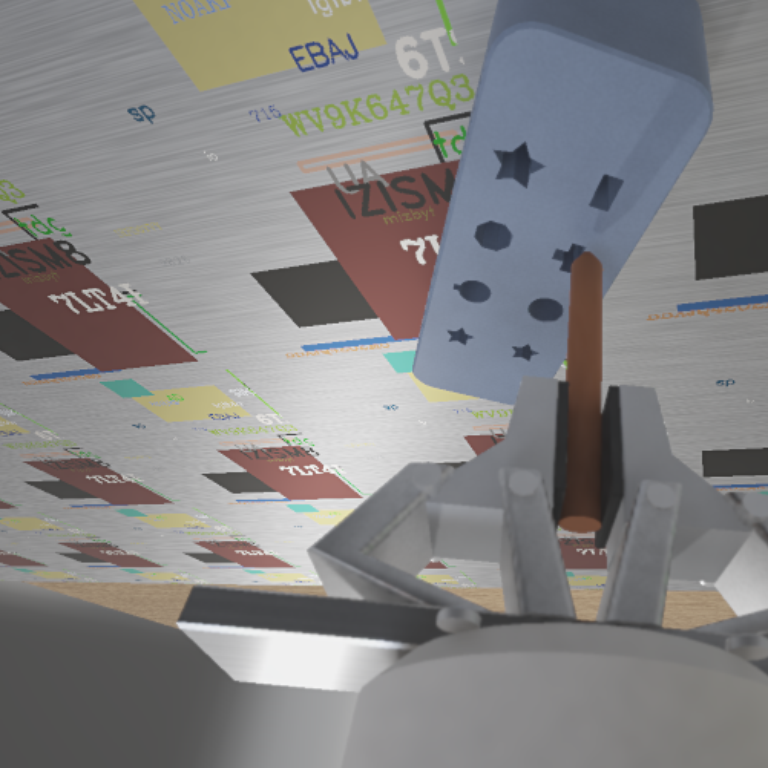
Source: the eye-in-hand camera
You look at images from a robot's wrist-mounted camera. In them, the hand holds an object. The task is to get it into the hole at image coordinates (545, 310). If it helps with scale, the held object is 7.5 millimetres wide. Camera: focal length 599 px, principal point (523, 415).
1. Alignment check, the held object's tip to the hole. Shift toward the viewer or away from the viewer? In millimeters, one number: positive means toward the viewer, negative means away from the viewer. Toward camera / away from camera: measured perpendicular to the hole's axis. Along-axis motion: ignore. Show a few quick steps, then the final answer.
Tip at (587, 255), hole at (545, 310)
Gap along the axis ≈ 2.9 mm
Pushed straight in, it lands at (587, 246)
Its miss has a component of 65.8 px toward the viewer
Scale that way ≈ 2.71 px/mm
Offset = 65.8 / 2.71 = 24.3 mm
Answer: -24.3

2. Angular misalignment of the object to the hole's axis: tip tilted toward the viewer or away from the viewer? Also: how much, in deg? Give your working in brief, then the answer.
Tip at (587, 255)
50 mm back along its center line: (582, 432)
If it were straight, that would be at (579, 438)
The difference has a component of 5.5 px toward the viewer
At about 2.49 px/mm, that's 5.5 / 2.49 = 2.2 mm
Its back end leans asin(2.2 / 50) = 3° that way, so its tip points away from the viewer
Answer: 3° away

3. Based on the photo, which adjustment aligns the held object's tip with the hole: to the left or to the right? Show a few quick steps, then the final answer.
Tip at (587, 255), hole at (545, 310)
Gap along the axis ≈ 2.9 mm
Pushed straight in, it lands at (587, 246)
Its miss has a component of 37.3 px to the right
Scale that way ≈ 3.85 px/mm
Offset = 37.3 / 3.85 = 9.7 mm
Answer: left
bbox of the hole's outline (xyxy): [528, 298, 563, 322]
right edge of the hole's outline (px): (563, 311)
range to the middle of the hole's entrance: 16.9 cm
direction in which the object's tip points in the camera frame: [0.08, -0.83, 0.55]
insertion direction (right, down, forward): [0.08, -0.86, 0.51]
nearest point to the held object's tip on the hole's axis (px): (545, 318)
